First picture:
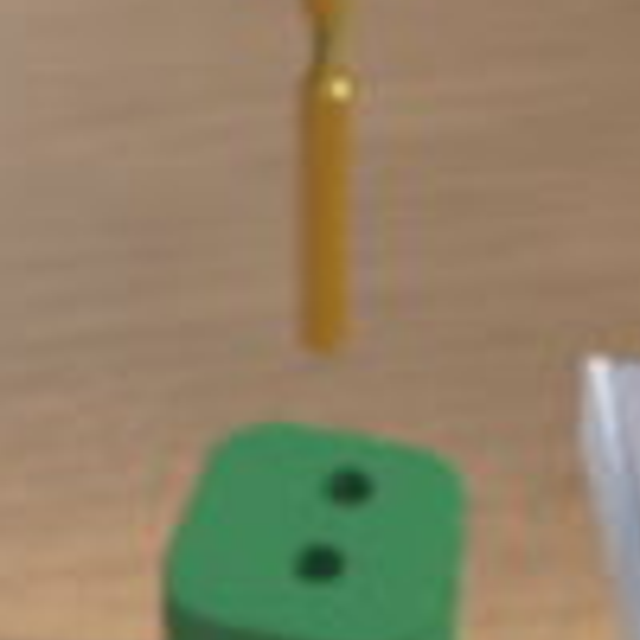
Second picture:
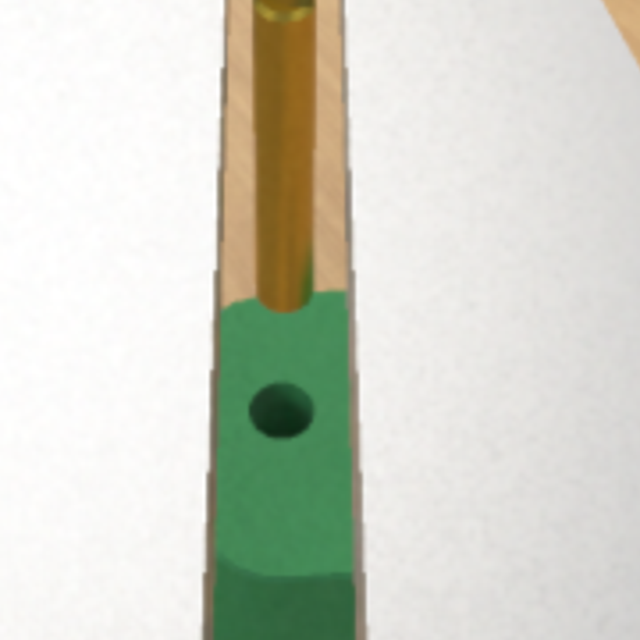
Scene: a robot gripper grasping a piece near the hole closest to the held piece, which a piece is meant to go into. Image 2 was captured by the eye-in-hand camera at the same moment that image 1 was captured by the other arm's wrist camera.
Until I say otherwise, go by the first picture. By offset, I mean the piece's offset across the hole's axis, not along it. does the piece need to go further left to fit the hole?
no
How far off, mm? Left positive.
2.7 mm
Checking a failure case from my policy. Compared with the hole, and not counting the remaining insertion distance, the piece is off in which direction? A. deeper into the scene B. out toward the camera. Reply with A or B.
A
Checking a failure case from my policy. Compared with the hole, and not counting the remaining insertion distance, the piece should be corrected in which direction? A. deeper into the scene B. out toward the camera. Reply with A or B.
B
